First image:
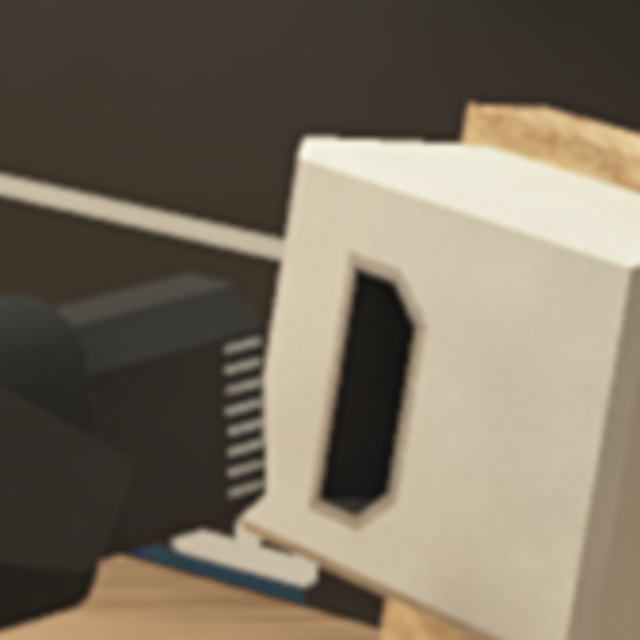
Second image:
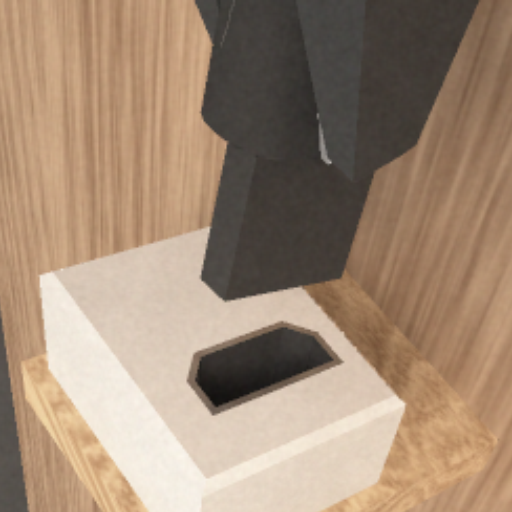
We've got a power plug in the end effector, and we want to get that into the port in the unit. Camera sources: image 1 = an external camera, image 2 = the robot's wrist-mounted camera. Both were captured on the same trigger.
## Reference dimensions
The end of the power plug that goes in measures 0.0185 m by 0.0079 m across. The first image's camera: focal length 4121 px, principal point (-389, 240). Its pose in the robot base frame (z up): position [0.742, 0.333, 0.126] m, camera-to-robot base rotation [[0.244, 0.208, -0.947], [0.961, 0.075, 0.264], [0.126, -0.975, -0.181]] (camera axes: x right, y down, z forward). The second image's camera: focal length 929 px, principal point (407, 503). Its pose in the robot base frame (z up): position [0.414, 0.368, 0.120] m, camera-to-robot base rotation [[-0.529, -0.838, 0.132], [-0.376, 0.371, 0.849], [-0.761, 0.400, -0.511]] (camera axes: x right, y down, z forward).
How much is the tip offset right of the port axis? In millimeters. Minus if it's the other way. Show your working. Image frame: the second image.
Tip at (265, 273), port at (259, 362)
Gap along the axis ≈ 14.6 mm
Pushed straight in, it lands at (252, 354)
Its miss has a component of 8.1 px left
Scale that way ≈ 7.56 px/mm
Offset = 8.1 / 7.56 = 1.1 mm
=> -1.1
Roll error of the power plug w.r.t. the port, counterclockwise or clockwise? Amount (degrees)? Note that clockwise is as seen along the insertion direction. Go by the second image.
3° counterclockwise
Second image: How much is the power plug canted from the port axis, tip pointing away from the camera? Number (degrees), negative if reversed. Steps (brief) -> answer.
Tip at (265, 273)
20 mm back along its center line: (305, 114)
If it were straight, that would be at (288, 129)
The difference has a component of 22.8 px farther from the camera
At about 5.44 px/mm, that's 22.8 / 5.44 = 4.2 mm
Its rear end leans asin(4.2 / 20) = 12° that way, so its tip points closer to the camera
=> -12
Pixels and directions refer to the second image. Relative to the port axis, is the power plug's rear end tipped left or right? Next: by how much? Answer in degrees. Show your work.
Tip at (265, 273)
20 mm back along its center line: (305, 114)
If it were straight, that would be at (288, 129)
The difference has a component of 14.7 px right
At about 9.52 px/mm, that's 14.7 / 9.52 = 1.5 mm
Its rear end leans asin(1.5 / 20) = 4° that way, so its tip points left
=> 4° right
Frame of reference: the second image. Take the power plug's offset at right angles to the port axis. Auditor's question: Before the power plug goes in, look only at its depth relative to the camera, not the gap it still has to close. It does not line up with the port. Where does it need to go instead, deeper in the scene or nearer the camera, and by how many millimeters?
Nearer the camera, 1.1 mm
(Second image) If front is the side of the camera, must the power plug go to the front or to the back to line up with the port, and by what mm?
To the front, 1.1 mm.
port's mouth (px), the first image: (369, 397)
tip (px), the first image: (230, 400)
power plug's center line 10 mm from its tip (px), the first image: (130, 428)
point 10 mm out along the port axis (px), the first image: (266, 396)
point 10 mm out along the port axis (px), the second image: (268, 308)
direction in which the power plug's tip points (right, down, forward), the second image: [-0.31, 0.70, 0.64]
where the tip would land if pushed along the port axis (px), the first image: (382, 401)
